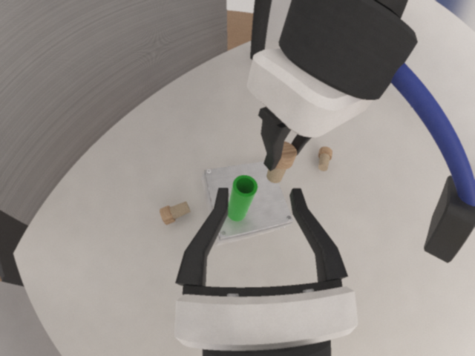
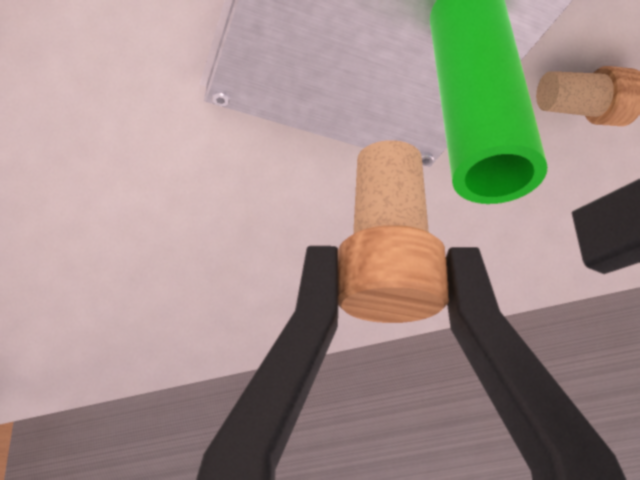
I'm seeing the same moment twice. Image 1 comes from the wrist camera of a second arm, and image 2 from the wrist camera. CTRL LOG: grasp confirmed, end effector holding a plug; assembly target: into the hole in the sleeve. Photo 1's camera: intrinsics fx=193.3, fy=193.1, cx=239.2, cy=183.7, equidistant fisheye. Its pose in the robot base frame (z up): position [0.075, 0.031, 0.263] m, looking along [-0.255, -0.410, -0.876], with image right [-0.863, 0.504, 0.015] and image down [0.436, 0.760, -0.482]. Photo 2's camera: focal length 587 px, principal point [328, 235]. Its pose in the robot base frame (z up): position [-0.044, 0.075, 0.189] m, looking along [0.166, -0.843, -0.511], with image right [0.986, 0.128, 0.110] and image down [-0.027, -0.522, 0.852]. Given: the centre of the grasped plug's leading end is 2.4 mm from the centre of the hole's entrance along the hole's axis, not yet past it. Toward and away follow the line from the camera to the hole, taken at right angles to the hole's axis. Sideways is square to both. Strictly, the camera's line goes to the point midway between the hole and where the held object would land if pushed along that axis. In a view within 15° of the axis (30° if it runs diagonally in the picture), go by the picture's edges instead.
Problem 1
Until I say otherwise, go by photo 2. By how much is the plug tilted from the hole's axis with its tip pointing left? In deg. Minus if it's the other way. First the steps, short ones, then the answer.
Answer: Tip at [389, 159]
30 mm back along its center line: [391, 273]
If it were straight, that would be at [396, 266]
The difference has a component of 6.8 px left
At about 4.61 px/mm, that's 6.8 / 4.61 = 1.5 mm
Its back end leans asin(1.5 / 30) = 3° that way, so its tip points right
So: -3
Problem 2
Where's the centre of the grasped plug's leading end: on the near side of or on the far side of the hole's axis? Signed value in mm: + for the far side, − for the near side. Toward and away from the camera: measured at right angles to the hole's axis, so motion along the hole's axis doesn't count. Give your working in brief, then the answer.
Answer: Photo 2: tip at [389, 159], hole at [499, 176]
Photo 1: tip at [274, 176], hole at [245, 185]
Let g be the gap along the axis, d the offset away from photo 2's camera, and s the offset to the right in photo 2
s ≈ -26.0 mm
In photo 2 it looks -9.5 mm out along the axis: 0.79 g + 0.61 d + 0.06 s = -9.5
In photo 1 it looks 24.5 mm across the axis (right is positive): -0.93 d - 0.37 s = 24.5
Solving: g = 2.3 mm, d = -16.0 mm
So: -16.0
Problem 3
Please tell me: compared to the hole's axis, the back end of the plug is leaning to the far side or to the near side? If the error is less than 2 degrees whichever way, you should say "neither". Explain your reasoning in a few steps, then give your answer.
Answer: Tip at [389, 159]
30 mm back along its center line: [391, 273]
If it were straight, that would be at [396, 266]
The difference has a component of 7.4 px to the far side
At about 2.39 px/mm, that's 7.4 / 2.39 = 3.1 mm
Its back end leans asin(3.1 / 30) = 6° that way, so its tip points to the near side
So: far side
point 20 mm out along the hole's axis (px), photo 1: [249, 173]
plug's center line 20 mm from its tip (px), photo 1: [279, 163]
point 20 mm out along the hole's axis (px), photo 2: [511, 241]
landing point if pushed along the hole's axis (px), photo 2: [388, 152]
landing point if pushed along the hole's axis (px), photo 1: [273, 178]
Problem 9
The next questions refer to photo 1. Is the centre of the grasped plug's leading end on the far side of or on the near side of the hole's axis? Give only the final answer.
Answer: far side
